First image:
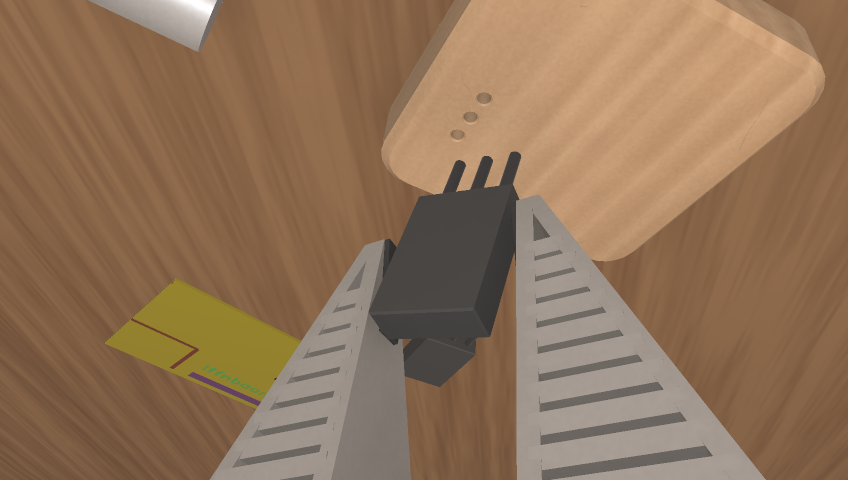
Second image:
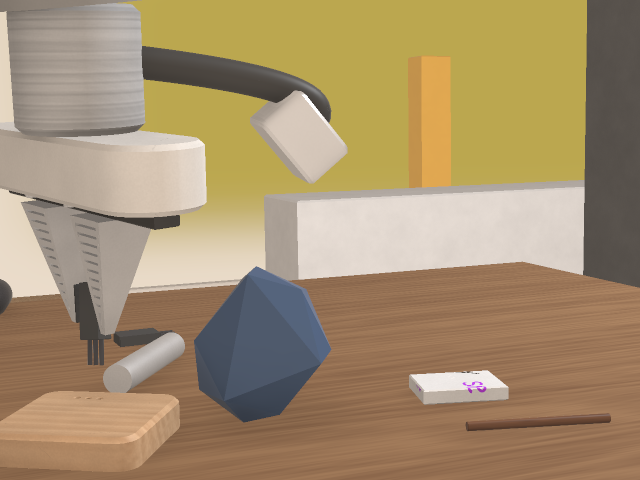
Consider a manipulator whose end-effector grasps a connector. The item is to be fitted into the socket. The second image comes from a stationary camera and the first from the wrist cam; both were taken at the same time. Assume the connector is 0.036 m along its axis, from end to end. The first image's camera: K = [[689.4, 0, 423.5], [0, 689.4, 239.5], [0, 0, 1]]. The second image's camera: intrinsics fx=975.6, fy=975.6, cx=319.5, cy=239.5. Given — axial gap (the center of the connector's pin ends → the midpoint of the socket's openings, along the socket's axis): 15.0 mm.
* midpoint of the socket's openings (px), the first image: [470, 118]
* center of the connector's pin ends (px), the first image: [487, 160]
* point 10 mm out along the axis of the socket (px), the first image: [467, 154]
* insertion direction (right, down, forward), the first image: [0.09, -0.76, 0.64]
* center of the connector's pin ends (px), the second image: [95, 365]
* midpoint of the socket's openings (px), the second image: [88, 398]
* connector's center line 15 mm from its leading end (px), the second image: [95, 329]
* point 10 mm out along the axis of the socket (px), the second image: [87, 375]
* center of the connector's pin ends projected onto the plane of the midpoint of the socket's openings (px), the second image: [97, 399]
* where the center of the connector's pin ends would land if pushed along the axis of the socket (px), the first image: [490, 104]

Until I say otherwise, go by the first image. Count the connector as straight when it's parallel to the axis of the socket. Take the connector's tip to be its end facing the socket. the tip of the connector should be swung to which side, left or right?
left

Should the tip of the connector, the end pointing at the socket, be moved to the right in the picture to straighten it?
No

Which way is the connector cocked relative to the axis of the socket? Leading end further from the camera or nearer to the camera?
further

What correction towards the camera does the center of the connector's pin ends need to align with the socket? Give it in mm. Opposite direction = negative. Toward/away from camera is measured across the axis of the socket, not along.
-4

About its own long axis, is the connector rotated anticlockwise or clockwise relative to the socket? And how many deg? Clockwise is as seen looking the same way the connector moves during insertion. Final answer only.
38.7° clockwise

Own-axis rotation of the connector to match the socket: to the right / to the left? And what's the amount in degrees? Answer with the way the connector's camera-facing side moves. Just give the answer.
38.7° left

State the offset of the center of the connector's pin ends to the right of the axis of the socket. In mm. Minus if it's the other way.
+3

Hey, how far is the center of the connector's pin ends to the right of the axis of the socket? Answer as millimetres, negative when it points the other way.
+3
